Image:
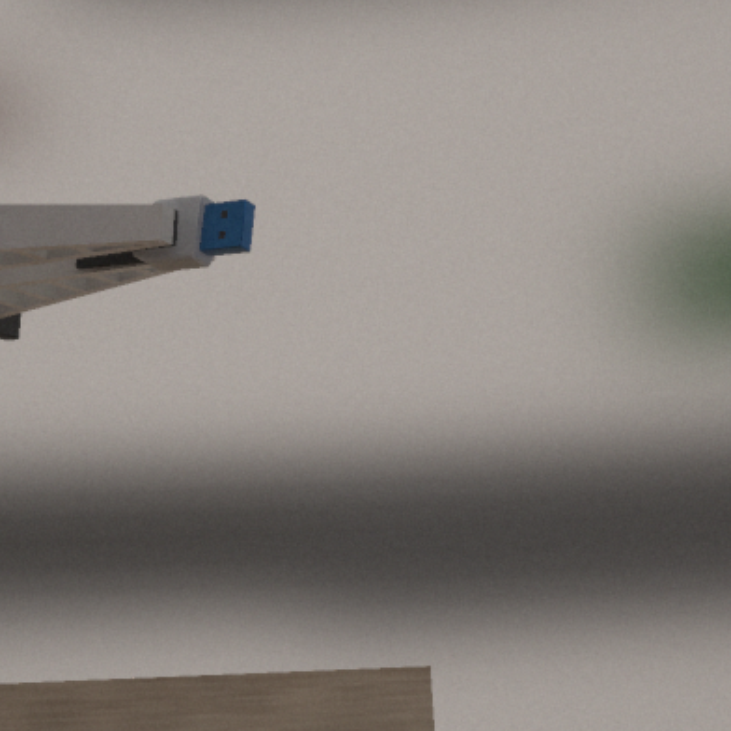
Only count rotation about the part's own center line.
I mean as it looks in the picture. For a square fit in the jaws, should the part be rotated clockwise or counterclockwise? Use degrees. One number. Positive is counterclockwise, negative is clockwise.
6.6
